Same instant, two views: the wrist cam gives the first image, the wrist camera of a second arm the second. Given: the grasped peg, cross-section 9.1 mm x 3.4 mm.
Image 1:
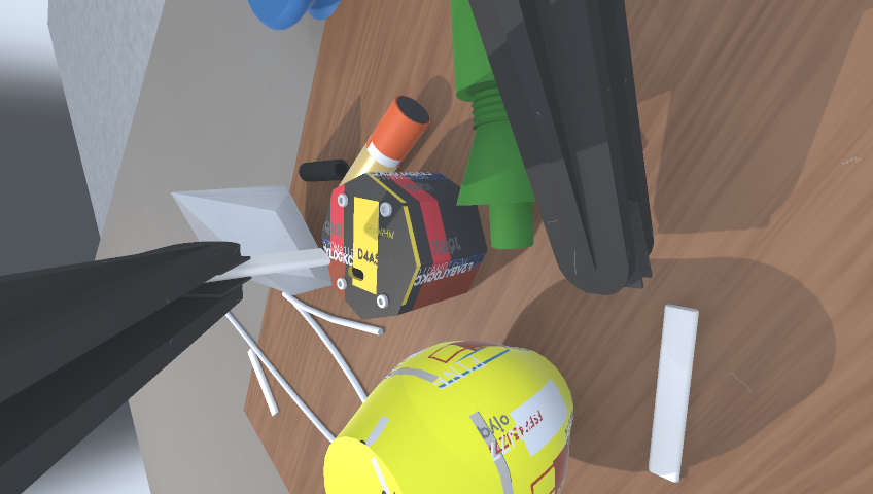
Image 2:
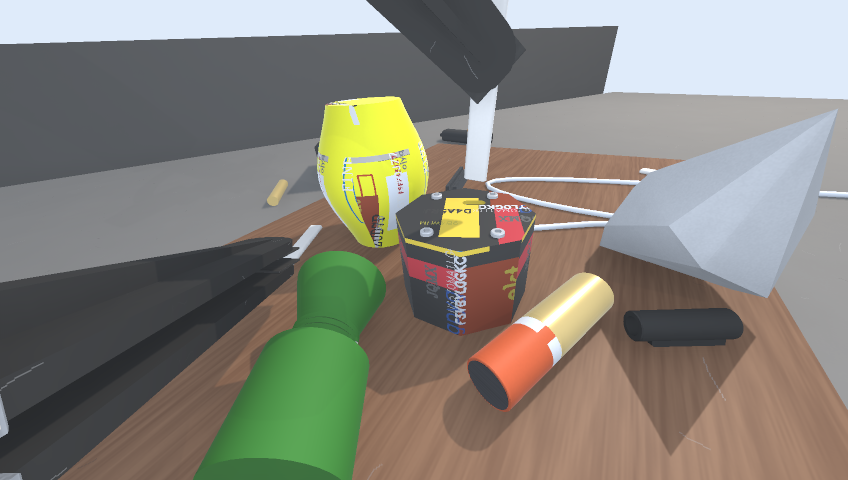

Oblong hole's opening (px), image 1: (355, 273)
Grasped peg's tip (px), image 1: (325, 256)
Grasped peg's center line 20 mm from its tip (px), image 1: (272, 263)
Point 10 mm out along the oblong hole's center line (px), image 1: (334, 278)
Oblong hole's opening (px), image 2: (473, 202)
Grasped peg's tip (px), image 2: (475, 179)
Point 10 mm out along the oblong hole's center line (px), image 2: (474, 181)
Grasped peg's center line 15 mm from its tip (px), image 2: (478, 140)
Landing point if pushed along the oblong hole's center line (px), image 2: (474, 211)
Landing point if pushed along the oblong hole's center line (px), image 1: (356, 251)
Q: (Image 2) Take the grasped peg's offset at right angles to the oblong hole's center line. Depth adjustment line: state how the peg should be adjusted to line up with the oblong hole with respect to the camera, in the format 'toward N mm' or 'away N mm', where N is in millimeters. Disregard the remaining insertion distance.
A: away 9.3 mm
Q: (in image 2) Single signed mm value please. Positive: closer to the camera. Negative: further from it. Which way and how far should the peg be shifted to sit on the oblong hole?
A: -9.3
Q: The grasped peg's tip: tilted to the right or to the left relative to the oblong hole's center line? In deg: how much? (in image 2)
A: Left, 4°
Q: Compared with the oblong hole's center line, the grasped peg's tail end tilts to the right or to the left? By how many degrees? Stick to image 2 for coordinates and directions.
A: Right, 4°
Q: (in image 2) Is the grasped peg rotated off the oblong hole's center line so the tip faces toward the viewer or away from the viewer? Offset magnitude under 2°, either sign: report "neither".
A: neither
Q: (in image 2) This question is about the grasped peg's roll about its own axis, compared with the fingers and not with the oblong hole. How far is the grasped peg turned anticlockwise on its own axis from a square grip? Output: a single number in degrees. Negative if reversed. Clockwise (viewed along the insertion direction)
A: -22
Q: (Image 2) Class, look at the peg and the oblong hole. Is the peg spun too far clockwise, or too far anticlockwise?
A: clockwise
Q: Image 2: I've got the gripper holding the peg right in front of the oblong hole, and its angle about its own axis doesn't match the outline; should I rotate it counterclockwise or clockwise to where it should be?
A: Rotate it 18° counterclockwise.
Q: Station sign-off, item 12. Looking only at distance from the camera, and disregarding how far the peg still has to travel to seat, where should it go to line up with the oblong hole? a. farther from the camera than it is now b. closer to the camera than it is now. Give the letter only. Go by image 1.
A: a
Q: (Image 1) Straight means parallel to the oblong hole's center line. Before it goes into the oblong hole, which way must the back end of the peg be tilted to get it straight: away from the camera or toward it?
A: The back end must be tilted 4° toward the camera.
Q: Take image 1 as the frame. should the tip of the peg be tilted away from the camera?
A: yes
